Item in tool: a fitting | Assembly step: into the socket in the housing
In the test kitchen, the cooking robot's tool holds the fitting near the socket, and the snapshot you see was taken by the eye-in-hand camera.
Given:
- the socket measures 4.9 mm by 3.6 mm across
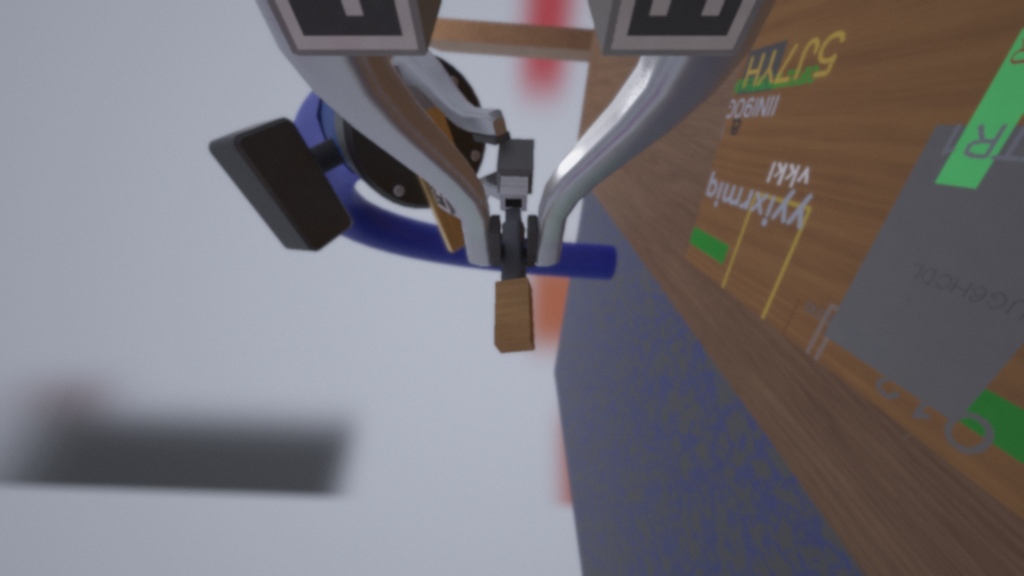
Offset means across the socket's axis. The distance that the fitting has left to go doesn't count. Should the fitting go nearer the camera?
Yes
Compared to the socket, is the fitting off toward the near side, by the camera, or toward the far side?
Toward the far side, 1.3 mm.
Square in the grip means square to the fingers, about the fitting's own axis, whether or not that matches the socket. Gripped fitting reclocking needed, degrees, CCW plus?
-13°
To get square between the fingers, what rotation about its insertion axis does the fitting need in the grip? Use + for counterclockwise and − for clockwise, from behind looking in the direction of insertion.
-13°
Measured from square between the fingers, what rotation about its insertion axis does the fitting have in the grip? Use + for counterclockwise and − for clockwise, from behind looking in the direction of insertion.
13°
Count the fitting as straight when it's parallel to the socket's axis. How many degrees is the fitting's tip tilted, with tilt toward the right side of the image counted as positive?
-3°
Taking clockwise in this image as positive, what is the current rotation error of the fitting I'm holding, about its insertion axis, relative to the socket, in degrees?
-13°
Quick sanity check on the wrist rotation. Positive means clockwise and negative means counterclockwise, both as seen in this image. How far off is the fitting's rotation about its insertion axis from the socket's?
-13°
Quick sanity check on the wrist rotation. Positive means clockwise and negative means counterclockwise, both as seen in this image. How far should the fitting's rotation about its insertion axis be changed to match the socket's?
13°
